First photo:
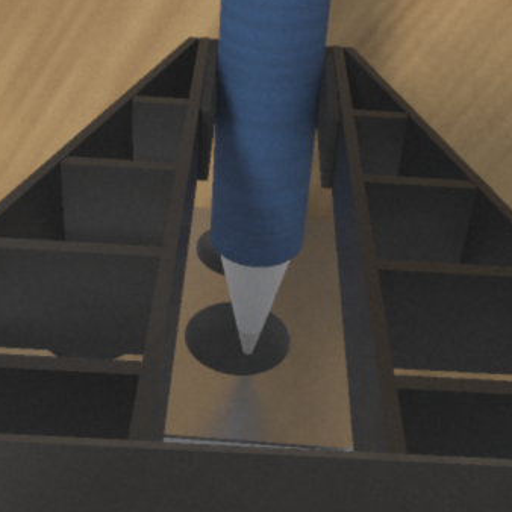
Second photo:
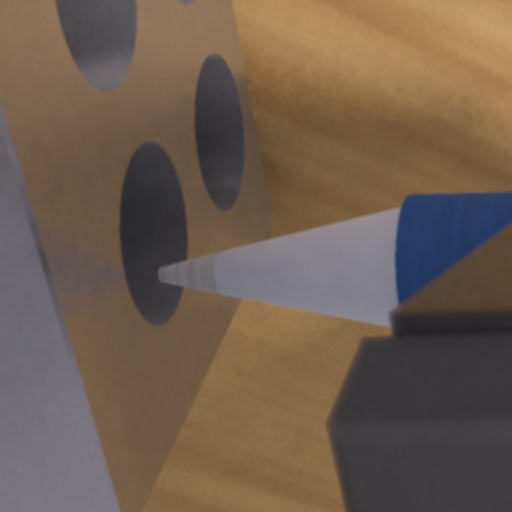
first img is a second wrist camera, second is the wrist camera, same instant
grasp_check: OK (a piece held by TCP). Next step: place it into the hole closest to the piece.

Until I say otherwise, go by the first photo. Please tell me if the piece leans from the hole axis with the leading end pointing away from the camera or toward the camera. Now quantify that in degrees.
away, 4°
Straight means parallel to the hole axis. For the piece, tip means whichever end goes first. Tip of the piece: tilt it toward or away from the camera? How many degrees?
Toward, 4°
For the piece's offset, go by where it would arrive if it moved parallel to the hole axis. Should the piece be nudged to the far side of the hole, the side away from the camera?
Yes
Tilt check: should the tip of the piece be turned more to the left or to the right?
left
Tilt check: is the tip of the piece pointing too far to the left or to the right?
right
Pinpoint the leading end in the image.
[247, 351]
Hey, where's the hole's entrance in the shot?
[237, 336]
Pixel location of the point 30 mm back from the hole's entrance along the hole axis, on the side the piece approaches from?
[252, 208]
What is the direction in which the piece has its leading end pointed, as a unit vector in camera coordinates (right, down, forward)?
[-0.07, 0.86, 0.50]
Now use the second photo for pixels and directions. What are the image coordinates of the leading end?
[161, 274]
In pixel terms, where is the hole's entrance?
[156, 233]
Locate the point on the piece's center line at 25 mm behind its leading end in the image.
[388, 268]
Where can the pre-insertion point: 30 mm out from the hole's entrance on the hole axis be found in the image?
[424, 226]
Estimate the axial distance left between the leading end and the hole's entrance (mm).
2.0 mm
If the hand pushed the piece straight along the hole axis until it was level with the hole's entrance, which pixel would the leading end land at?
[143, 275]
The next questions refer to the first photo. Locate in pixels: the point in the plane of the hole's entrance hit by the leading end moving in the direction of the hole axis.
[246, 359]
